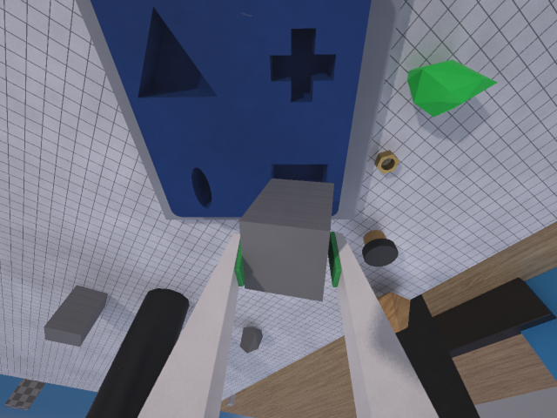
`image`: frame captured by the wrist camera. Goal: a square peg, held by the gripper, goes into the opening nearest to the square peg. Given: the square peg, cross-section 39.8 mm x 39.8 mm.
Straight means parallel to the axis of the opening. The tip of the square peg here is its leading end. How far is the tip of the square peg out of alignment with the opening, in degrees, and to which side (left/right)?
10.0 degrees, right
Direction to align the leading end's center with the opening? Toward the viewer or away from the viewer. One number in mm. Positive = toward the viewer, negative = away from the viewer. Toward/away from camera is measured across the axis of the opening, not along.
-3.3
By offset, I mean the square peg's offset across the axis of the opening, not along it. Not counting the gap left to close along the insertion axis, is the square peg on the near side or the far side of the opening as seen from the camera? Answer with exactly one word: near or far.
near
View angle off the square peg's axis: 27.2°
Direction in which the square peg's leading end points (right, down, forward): [0.21, -0.44, 0.87]
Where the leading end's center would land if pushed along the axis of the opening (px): [299, 185]
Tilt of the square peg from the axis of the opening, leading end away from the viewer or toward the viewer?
Away
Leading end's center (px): [300, 209]
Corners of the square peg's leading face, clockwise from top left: [271, 178], [334, 183], [328, 237], [272, 231]
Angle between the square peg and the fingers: 19.5°
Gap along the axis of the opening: 29.3 mm
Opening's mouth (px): [299, 188]
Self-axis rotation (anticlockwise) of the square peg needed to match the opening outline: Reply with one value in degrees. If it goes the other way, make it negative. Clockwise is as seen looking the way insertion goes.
0.0
